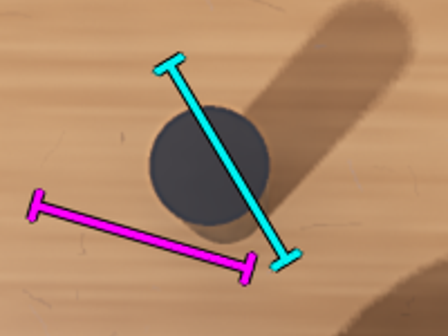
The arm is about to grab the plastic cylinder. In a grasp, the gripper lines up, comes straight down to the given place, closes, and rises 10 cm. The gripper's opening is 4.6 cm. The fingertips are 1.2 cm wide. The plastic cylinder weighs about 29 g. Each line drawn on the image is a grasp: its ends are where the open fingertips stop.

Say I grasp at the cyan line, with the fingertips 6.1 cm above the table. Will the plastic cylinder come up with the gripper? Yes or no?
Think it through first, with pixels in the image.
Open fingertips: (169, 64) and (286, 259)
Way in: clear.
The fingers overlap it by 2.4 cm from their tips.
Width at the pads: 2.2 cm
Once gripped, the pads press on it head-on.
Weight: about 29 g
Center of mass: (218, 185), 0.4 cm horizontally from the middle of where it's gripped
The pads can hold that.
Answer: Yes
